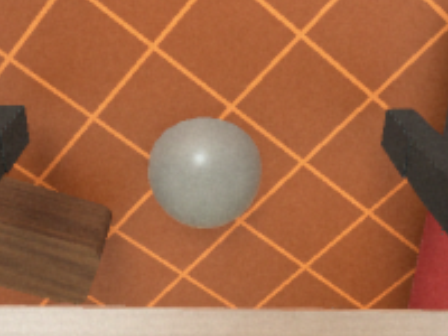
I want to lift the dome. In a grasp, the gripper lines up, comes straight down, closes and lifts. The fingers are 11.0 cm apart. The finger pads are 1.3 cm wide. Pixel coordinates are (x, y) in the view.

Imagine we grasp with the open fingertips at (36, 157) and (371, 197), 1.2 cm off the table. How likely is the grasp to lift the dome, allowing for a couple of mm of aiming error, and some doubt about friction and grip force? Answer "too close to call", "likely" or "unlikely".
too close to call
